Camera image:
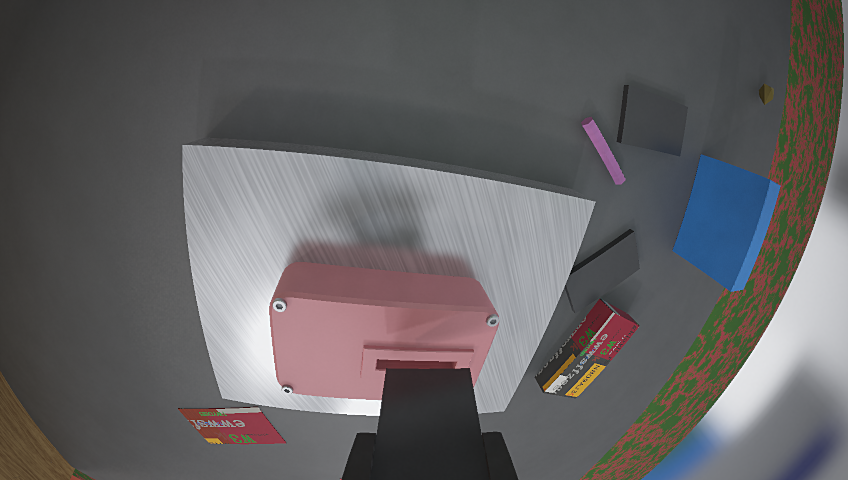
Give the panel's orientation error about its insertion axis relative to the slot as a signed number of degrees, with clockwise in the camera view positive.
-10°
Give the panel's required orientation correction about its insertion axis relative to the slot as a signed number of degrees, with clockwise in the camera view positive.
10°
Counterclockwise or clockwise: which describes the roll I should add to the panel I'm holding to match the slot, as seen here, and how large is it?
Clockwise, 10°.
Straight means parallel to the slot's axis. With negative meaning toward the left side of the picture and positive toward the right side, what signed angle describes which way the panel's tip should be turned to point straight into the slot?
-8°
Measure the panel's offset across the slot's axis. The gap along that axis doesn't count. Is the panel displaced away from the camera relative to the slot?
No
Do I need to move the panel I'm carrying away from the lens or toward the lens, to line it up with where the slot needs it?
I need to move it away from the lens.
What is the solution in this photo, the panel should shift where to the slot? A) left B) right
A
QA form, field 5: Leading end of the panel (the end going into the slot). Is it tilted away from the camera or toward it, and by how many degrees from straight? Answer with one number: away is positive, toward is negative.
7°
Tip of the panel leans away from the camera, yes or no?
Yes
